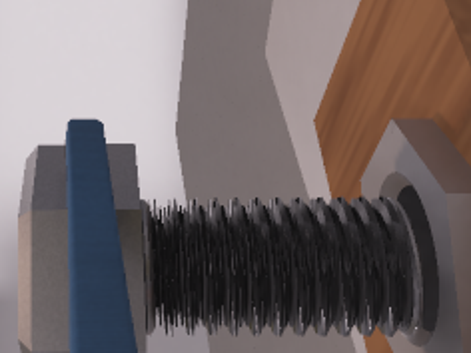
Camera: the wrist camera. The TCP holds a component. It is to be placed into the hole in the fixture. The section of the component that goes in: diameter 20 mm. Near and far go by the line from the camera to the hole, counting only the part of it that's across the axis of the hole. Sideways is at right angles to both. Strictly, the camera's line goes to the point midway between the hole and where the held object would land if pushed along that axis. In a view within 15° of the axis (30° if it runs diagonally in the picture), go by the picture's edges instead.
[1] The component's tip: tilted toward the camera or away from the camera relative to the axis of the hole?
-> toward
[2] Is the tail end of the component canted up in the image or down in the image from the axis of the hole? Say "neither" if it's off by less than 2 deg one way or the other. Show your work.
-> Tip at (403,264)
50 mm back along its center line: (73,265)
If it were straight, that would be at (73,260)
The difference has a component of 5.5 px down in the image
At about 7.11 px/mm, that's 5.5 / 7.11 = 0.8 mm
Its tail end leans asin(0.8 / 50) = 1° that way, so its tip points up in the image
=> neither
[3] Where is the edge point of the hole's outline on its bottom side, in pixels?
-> (415,331)
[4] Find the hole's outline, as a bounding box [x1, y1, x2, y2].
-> [380, 185, 432, 331]
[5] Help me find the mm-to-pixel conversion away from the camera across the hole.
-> 2.4
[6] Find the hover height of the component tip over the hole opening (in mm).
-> 0.7 mm
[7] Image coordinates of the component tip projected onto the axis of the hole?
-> (400,256)
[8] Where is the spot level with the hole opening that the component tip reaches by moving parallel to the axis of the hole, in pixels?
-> (408,264)
